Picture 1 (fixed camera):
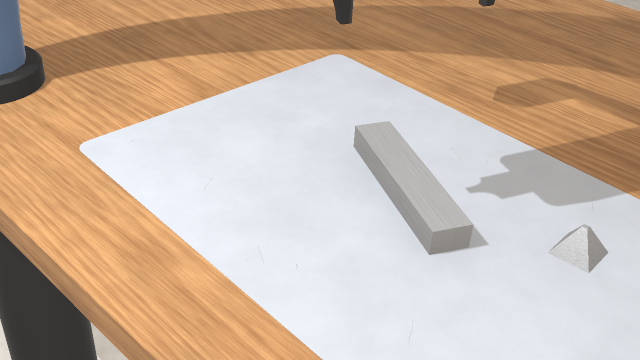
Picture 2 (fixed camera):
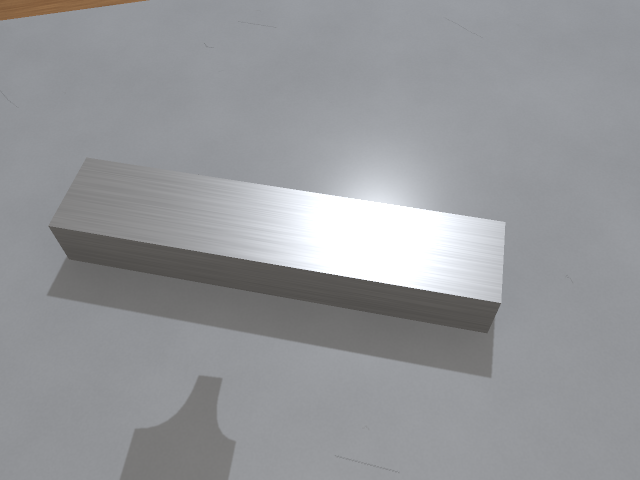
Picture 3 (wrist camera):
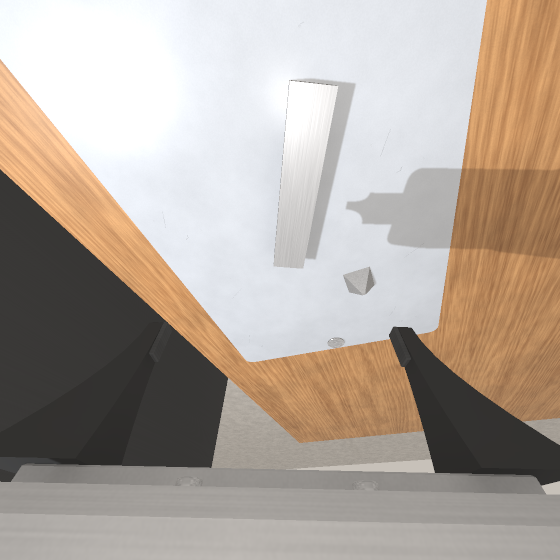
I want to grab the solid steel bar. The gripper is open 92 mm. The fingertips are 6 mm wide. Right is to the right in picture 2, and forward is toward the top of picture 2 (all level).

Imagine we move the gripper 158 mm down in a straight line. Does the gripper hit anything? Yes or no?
Yes
